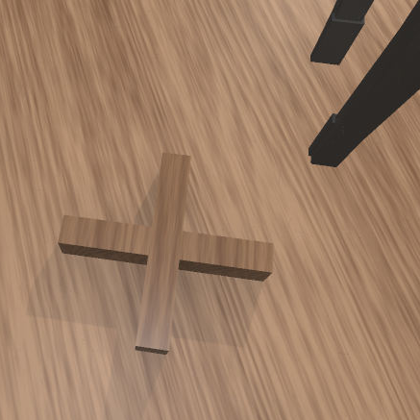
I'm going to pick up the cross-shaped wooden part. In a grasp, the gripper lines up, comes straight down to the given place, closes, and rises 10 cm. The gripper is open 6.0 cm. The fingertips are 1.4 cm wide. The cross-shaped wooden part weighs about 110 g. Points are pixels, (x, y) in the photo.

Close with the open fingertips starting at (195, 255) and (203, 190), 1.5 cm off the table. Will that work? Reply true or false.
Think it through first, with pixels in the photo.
Way in: a finger hits the cross-shaped wooden part at (206, 258).
Answer: false
